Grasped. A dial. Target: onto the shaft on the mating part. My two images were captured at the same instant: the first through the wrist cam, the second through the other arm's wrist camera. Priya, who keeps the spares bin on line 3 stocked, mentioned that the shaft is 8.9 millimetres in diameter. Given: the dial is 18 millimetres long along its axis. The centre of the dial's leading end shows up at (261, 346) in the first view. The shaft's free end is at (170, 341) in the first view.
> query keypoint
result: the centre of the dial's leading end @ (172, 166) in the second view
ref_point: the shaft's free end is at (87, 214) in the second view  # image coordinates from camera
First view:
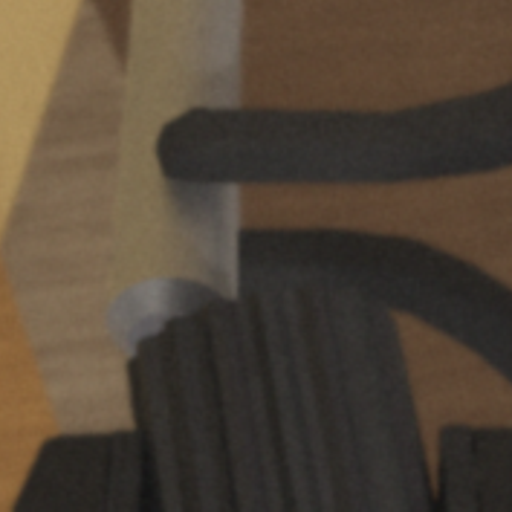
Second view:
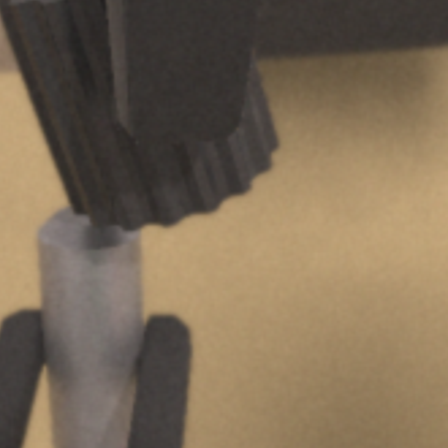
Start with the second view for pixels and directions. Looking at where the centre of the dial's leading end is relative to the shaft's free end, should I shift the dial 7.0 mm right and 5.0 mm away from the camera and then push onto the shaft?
No. That move goes the wrong way. Swing the dial's back end 16 degrees right and 13 degrees away from the camera, pivoting on its leading end. Move the dial 7.0 mm left and 5.0 mm away from the camera. Then slide it straight on.
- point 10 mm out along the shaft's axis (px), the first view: (164, 467)
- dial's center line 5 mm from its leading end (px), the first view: (275, 423)
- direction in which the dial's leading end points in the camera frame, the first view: [-0.18, -0.76, 0.62]
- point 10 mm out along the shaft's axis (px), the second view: (83, 98)
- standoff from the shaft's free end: 5.5 mm
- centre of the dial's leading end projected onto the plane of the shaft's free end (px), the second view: (173, 232)
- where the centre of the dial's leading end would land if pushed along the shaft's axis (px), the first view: (261, 279)
